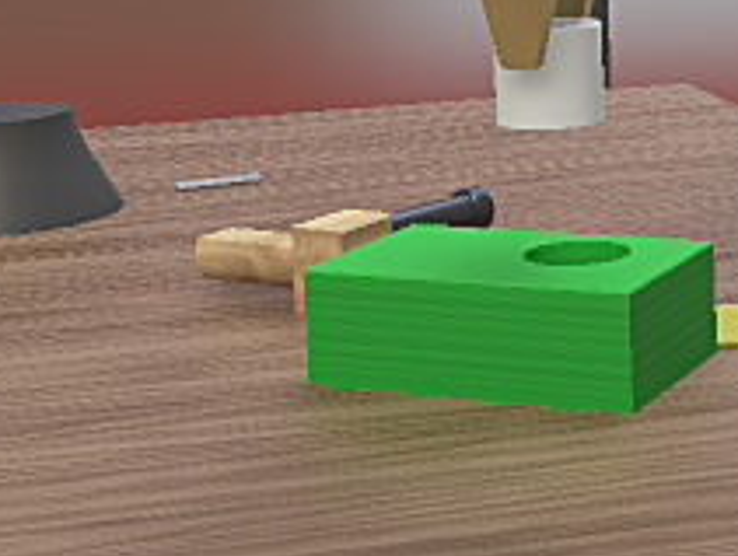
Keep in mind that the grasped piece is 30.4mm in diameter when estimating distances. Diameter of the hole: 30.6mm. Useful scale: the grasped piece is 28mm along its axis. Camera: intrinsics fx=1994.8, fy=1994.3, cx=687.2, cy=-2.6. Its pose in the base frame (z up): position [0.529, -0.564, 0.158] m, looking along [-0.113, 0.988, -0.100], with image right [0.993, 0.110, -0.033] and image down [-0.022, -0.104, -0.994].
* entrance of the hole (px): (577, 252)
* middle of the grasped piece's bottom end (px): (551, 120)
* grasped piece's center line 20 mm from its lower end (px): (548, 50)
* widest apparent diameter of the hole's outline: 110 px
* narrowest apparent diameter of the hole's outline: 25 px
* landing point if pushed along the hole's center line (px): (556, 242)

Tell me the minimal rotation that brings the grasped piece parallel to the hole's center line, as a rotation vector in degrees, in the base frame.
[0, 0, 0]

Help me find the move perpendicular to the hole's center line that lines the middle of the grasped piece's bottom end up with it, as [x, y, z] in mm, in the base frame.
[8.3, -12.7, 0.0]

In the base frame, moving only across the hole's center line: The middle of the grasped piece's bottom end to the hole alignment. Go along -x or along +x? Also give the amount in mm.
+x, 8 mm

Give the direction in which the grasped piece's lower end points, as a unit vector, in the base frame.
[0.00, 0.00, -1.00]

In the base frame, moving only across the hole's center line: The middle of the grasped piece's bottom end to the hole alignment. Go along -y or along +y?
-y

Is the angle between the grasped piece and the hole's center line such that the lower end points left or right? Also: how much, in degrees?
0°

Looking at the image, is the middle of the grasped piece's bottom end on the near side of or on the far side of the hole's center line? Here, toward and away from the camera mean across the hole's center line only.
far side
